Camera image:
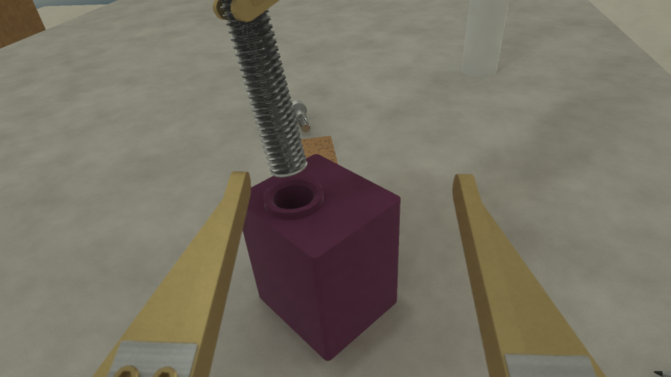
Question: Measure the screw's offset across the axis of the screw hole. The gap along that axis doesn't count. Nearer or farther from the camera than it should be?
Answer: farther

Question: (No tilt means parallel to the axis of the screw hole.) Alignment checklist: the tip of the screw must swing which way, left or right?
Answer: left

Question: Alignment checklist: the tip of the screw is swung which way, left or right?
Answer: right

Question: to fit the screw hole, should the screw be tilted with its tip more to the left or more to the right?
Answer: left

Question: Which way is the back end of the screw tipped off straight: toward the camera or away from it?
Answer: The back end is tipped away from the camera.
